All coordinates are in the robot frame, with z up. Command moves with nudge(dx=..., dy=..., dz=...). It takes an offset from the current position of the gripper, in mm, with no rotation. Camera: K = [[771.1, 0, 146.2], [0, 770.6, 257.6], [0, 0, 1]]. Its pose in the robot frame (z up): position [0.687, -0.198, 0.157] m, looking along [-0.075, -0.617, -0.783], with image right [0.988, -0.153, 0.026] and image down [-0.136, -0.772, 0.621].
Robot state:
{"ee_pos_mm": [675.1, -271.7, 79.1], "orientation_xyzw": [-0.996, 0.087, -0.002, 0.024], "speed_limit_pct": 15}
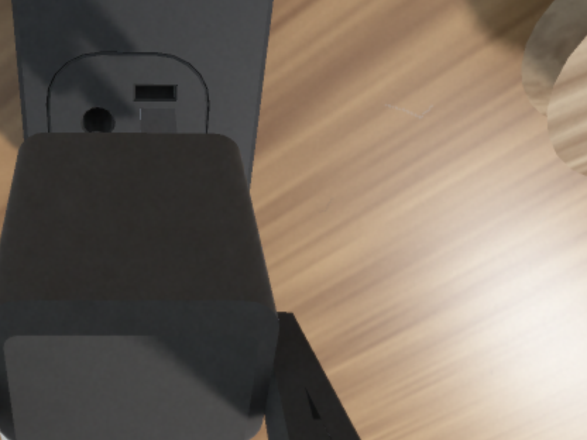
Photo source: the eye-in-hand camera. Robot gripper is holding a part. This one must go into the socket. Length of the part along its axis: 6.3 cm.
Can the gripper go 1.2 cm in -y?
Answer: nudge(dx=0.0, dy=-12.0, dz=0.0)
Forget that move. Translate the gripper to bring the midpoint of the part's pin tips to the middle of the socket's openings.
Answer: nudge(dx=-0.1, dy=-0.1, dz=-7.5)
